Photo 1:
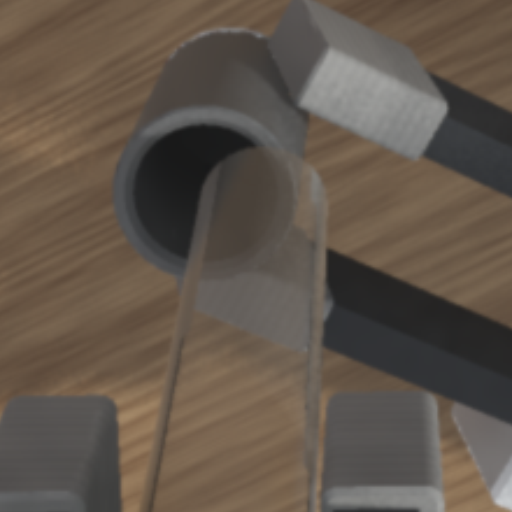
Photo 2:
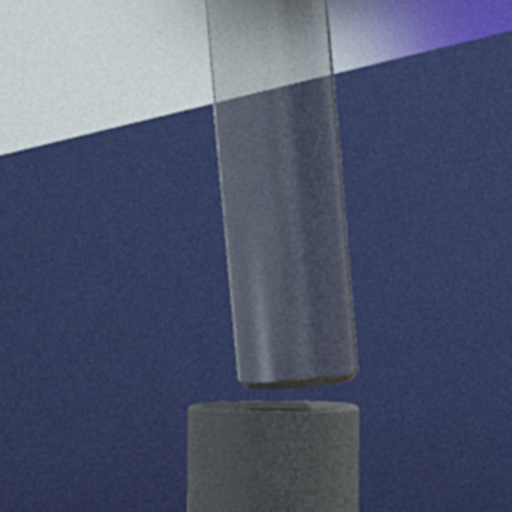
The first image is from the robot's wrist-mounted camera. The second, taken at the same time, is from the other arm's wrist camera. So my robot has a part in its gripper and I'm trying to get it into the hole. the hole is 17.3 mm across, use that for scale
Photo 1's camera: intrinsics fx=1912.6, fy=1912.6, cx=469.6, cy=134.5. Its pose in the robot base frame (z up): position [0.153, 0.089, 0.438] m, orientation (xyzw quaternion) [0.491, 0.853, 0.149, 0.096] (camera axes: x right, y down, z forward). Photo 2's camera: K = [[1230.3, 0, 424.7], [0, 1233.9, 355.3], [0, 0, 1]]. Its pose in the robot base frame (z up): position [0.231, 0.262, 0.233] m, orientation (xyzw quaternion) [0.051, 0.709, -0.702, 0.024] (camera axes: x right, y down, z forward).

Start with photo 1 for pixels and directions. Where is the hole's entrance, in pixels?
[205, 195]

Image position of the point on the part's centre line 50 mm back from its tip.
[239, 412]

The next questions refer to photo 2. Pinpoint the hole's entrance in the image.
[274, 405]

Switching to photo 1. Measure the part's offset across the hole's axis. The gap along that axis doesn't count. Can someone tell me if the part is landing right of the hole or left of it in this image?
It's landing right of it.

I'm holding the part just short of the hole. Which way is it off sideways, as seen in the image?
Right.

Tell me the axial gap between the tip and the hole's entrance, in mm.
3.2 mm

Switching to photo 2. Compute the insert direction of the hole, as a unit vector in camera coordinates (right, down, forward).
[-0.01, 1.00, 0.02]

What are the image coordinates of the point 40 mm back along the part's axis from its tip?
[271, 57]

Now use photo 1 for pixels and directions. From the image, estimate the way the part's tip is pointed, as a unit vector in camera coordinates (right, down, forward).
[-0.05, -0.36, 0.93]

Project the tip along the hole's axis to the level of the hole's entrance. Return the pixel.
[266, 194]

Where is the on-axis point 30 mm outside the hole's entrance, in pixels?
[179, 279]

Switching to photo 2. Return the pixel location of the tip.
[299, 382]

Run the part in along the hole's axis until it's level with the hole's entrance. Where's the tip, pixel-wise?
[299, 408]

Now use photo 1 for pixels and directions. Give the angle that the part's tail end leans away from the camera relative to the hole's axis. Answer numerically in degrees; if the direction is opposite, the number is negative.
+5.7

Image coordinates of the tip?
[264, 202]

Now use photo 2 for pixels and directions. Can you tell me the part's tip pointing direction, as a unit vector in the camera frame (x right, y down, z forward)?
[0.08, 0.99, 0.08]

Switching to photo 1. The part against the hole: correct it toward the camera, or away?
away

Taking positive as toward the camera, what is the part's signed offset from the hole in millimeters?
+1.9 mm
